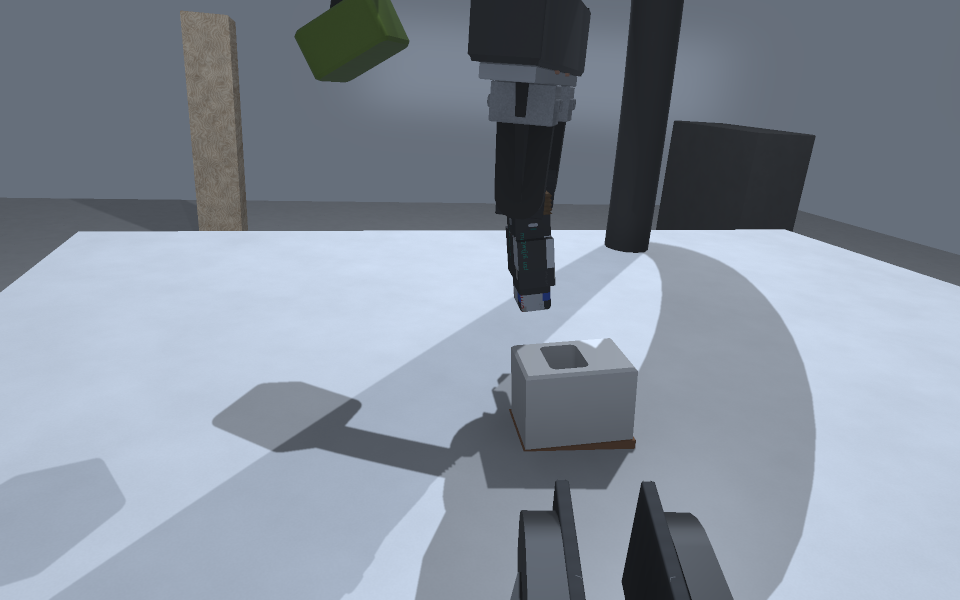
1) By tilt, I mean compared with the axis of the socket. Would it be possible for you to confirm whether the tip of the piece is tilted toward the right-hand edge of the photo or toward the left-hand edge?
It is tilted toward the right-hand edge.
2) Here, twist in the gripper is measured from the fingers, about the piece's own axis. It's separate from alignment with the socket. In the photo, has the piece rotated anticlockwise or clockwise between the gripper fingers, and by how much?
It has rotated 22° anticlockwise between the fingers.
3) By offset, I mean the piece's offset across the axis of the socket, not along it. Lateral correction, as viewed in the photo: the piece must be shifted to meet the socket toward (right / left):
Right
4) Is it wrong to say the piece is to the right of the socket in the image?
Yes
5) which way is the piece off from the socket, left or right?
left
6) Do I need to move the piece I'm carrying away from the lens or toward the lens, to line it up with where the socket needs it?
I need to move it toward the lens.
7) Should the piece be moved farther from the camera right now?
No
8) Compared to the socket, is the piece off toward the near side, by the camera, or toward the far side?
Toward the far side, 53.7 mm.
